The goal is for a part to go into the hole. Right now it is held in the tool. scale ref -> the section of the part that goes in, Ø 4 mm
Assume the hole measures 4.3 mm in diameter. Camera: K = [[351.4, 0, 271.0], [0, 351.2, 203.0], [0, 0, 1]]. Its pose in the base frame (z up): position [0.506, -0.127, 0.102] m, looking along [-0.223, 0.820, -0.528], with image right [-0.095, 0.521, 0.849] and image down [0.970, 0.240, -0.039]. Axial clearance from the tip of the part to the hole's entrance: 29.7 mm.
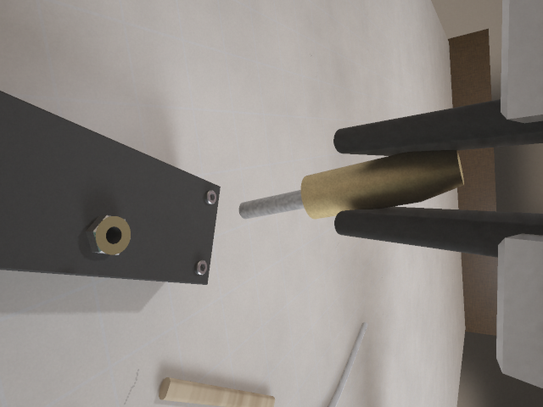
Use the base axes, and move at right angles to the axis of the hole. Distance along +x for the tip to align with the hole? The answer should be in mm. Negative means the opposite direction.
+7.9
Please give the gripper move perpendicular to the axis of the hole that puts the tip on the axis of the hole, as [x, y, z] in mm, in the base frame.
[7.9, -11.5, 0.0]
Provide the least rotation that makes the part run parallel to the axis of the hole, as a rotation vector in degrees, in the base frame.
[-2, 7, 0]
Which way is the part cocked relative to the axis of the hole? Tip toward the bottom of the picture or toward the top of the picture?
down
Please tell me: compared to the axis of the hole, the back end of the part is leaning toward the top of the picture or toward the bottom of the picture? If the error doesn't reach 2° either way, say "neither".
up
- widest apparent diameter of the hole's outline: 18 px
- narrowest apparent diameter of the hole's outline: 16 px
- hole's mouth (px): (113, 235)
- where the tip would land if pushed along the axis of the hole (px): (156, 214)
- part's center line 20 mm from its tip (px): (320, 195)
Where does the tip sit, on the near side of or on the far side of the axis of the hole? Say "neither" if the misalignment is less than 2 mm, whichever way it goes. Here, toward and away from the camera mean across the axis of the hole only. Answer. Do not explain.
far side
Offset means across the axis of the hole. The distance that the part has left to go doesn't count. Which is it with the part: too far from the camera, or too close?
Too far from the camera, 12.9 mm.
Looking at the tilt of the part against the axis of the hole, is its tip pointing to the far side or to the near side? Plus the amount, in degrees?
far side, 1°
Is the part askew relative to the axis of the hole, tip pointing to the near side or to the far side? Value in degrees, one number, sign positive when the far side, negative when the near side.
+1
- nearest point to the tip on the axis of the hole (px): (204, 236)
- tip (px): (242, 211)
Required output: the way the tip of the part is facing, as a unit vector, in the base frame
[0.13, 0.04, -0.99]
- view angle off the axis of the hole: 34°
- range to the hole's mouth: 9.5 cm
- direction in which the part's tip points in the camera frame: [-0.83, 0.17, 0.52]
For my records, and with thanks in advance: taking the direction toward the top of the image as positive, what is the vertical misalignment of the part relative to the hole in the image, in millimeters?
+5.4 mm
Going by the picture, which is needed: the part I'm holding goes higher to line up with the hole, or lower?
lower
